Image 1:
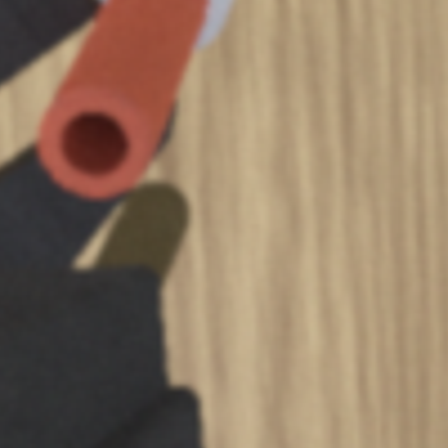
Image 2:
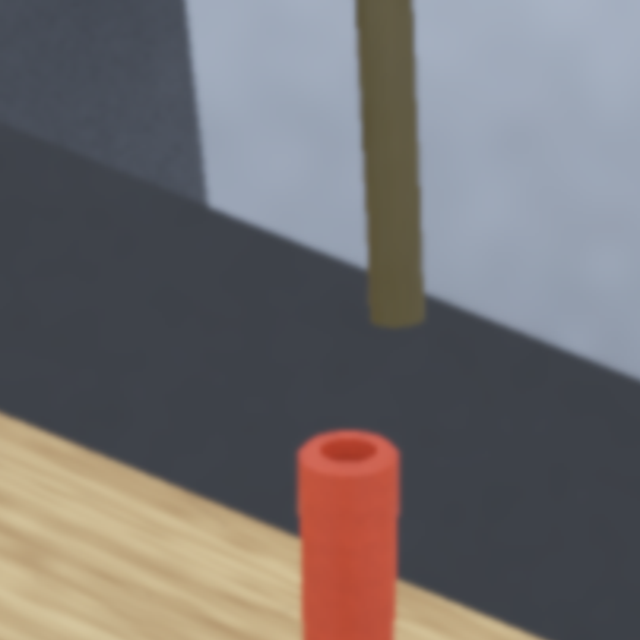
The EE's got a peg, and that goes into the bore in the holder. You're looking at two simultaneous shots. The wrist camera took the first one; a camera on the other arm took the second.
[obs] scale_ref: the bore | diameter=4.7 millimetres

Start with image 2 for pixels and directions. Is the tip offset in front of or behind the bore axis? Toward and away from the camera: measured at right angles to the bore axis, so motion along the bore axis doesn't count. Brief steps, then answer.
Image 2: tip at (397, 318), bore at (348, 450)
Image 1: tip at (156, 213), bore at (94, 144)
Let g be the gap along the axis, d the offset away from image 2's camera, and s the offset to the right in image 2
s ≈ 3.9 mm
In image 2 it looks 10.7 mm out along the axis: 0.91 g + 0.42 d - 0.01 s = 10.7
In image 1 it looks 2.3 mm out along the axis: 0.38 g - 0.8 d + 0.46 s = 2.3
Solving: g = 9.9 mm, d = 4.1 mm
Answer: Behind
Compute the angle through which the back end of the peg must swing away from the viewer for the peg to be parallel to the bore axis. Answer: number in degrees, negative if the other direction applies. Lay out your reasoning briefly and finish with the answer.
If it were straight, the peg would be seen about 70° from end-on
It's seen about 71° from end-on
Its back end leans 71 - 70 = 1° away from the viewer, so its tip points toward the viewer
Answer: -1
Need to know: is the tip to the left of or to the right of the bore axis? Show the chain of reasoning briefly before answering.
Tip at (397, 318), bore at (348, 450)
Gap along the axis ≈ 9.9 mm
Pushed straight in, it lands at (396, 429)
Its miss has a component of 47.7 px to the right
Scale that way ≈ 12.18 px/mm
Offset = 47.7 / 12.18 = 3.9 mm
Answer: Right
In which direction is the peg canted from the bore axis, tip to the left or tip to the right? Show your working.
Tip at (397, 318)
20 mm back along its center line: (386, 66)
If it were straight, that would be at (401, 67)
The difference has a component of 14.6 px to the left
At about 13.32 px/mm, that's 14.6 / 13.32 = 1.1 mm
Its back end leans asin(1.1 / 20) = 3° that way, so its tip points to the right
Answer: Right
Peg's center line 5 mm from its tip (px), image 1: (145, 239)
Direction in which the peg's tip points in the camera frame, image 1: [0.21, -0.17, 0.96]
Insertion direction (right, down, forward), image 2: [0.00, 0.89, 0.46]
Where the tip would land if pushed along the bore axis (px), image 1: (176, 158)
